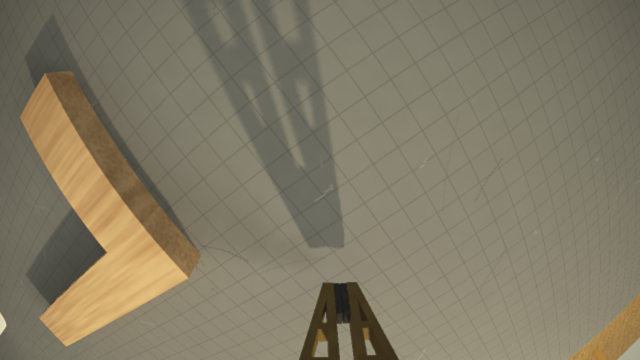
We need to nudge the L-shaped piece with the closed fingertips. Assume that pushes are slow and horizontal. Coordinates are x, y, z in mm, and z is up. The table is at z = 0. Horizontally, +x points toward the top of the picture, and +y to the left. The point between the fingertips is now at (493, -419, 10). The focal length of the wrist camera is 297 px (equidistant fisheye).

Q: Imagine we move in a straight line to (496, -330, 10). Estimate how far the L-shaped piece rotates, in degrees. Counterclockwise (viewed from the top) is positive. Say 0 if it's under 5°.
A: 11

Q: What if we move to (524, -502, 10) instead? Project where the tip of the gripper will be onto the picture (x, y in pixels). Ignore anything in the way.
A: (533, 210)

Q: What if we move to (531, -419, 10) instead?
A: (343, 200)
